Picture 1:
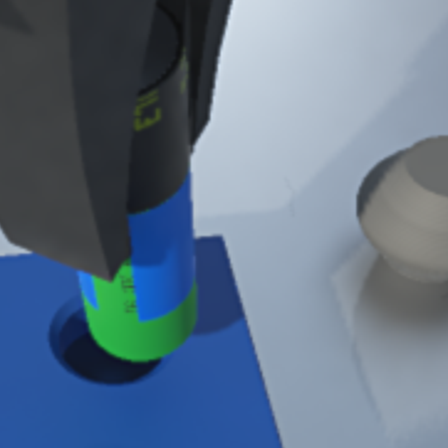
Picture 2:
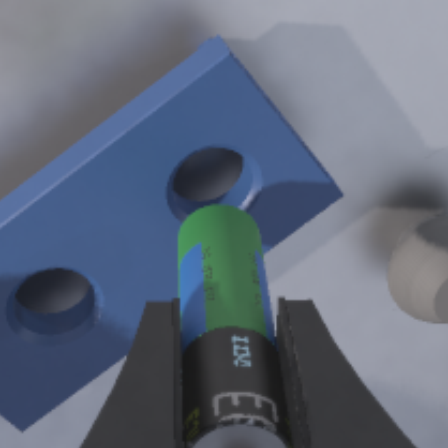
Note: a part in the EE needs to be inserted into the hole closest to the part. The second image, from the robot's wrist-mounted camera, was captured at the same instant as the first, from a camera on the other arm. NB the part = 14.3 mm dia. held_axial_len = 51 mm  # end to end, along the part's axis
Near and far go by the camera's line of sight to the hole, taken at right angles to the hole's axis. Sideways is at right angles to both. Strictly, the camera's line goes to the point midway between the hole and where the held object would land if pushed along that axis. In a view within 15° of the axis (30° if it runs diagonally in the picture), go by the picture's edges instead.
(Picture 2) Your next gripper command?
Tilt the part's tail end 10° to the right and 5° further from the camera, pivoting on its tip. Shift the part 2.9 mm to the right and 4.1 mm nearer to the camera. Then guide it straight in.
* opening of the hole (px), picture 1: (112, 334)
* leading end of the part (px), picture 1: (142, 314)
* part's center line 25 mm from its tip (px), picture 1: (128, 201)
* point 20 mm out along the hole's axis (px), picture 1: (115, 234)
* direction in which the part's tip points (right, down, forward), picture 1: [0.14, 0.50, 0.86]
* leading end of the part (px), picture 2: (218, 238)
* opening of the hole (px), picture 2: (214, 188)
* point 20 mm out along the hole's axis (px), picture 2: (244, 252)
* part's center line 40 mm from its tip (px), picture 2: (233, 405)
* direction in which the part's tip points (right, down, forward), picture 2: [-0.03, -0.40, 0.92]
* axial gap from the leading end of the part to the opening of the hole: 8.5 mm
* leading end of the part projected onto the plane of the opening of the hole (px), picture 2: (207, 211)
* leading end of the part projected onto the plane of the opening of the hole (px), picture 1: (139, 354)
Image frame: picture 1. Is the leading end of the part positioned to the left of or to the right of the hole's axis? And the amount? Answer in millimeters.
right, 3.9 mm
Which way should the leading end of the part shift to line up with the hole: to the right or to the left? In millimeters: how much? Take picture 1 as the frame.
left, 3.9 mm
